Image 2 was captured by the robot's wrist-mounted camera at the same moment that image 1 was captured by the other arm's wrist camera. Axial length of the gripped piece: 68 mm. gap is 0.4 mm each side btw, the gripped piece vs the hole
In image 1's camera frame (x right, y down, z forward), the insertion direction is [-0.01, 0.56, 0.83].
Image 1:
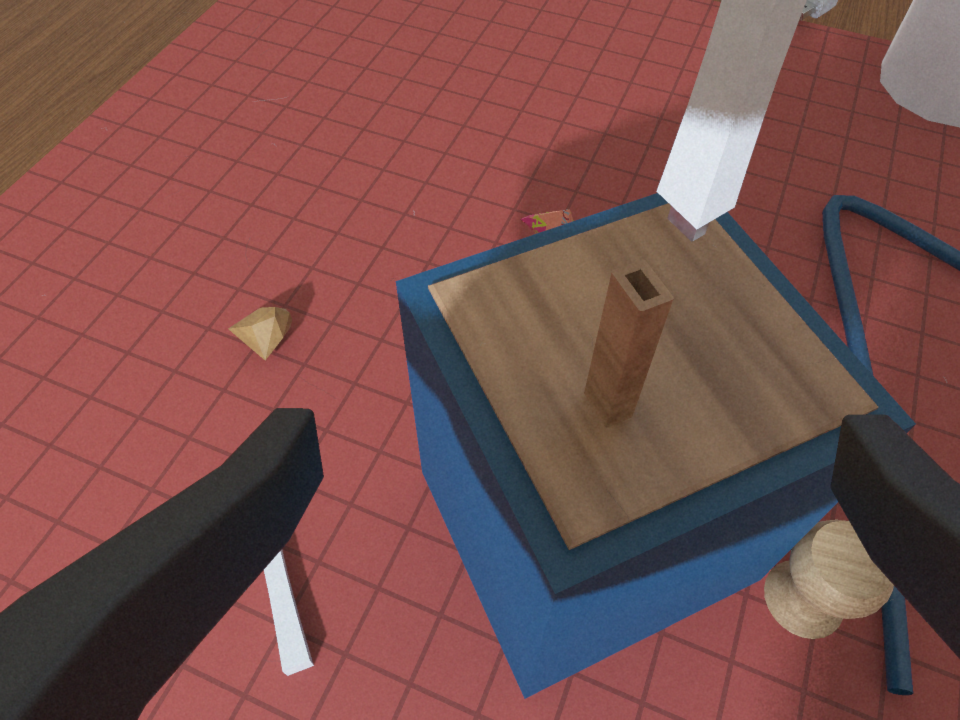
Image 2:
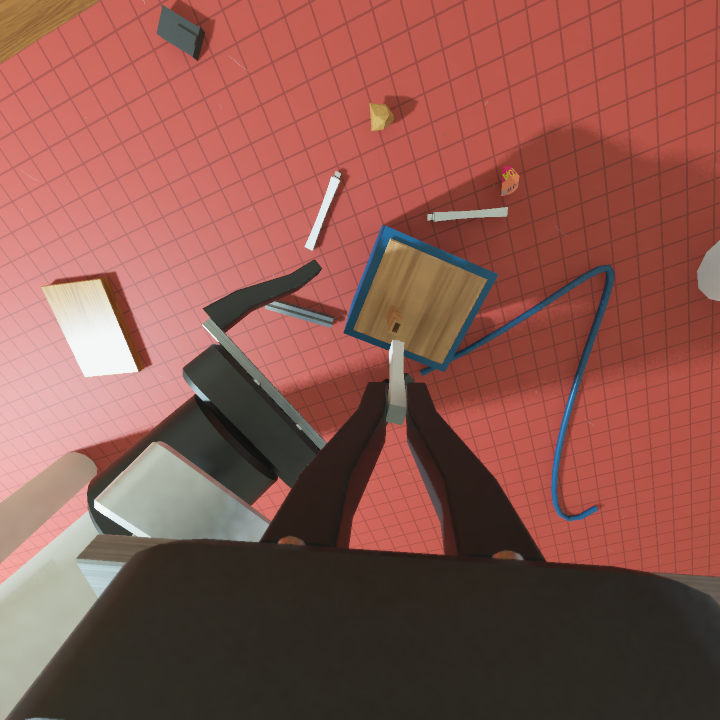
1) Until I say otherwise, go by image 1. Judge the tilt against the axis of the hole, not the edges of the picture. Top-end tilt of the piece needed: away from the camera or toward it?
The top end needs tilting 4° away from the camera.
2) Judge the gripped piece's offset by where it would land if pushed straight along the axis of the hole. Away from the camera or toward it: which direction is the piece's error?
Toward the camera.
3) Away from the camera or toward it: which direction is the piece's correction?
Away from the camera.
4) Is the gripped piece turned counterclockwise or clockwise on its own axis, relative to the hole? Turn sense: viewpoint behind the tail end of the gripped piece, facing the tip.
Counterclockwise
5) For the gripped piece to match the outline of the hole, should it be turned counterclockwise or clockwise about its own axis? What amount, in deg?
Clockwise, 9°
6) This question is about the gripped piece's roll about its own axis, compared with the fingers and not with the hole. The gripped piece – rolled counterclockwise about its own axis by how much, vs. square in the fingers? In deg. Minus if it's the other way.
-14
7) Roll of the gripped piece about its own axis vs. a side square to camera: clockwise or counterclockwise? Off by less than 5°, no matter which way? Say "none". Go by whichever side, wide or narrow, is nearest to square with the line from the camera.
Clockwise
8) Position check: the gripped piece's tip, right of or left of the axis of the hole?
Right
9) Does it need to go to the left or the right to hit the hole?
left
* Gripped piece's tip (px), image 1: (685, 227)
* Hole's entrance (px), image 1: (642, 284)
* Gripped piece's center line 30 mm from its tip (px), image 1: (752, 33)
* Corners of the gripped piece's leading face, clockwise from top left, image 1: (667, 219), (679, 211), (704, 235), (691, 242)
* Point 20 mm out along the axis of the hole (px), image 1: (669, 188)
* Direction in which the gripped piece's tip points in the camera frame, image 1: [0.01, 0.50, 0.87]
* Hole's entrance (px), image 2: (396, 327)
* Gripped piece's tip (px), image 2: (396, 343)
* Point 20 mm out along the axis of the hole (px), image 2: (398, 338)
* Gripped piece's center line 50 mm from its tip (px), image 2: (396, 389)
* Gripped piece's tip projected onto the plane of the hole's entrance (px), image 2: (394, 334)
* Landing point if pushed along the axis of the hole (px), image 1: (661, 301)
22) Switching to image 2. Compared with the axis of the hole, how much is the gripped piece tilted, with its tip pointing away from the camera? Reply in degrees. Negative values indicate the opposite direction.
-1
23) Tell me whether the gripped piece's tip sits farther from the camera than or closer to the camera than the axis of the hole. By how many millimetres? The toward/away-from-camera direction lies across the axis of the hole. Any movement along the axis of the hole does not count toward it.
Farther, 4 mm
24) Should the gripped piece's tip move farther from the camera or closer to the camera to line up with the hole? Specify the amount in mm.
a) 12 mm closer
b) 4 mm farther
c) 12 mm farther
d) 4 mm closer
d
